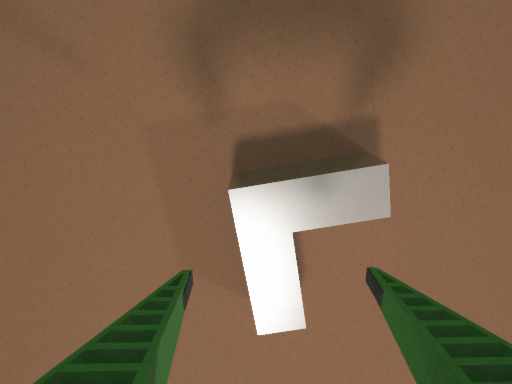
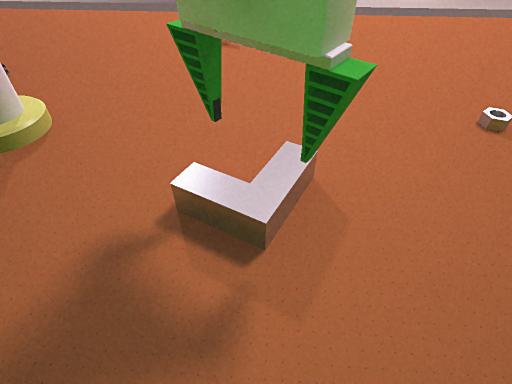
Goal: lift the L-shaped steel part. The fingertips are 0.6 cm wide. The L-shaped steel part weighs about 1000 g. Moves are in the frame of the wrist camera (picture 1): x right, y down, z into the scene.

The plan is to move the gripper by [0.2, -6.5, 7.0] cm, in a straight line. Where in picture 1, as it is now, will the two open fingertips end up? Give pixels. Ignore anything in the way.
[218, 139] and [329, 138]

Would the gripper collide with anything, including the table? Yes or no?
Yes

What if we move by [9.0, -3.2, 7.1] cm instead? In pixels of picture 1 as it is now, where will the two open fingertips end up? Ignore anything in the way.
[362, 194] and [472, 192]

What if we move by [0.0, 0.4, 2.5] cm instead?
[203, 271] and [347, 269]

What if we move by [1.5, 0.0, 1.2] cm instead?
[233, 269] and [391, 267]

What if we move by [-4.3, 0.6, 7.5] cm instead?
[147, 254] and [255, 253]

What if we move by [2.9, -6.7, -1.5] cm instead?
[267, 94] and [464, 92]

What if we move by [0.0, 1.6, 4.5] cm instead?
[209, 285] and [336, 283]

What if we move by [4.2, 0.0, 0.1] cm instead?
[298, 275] and [469, 273]
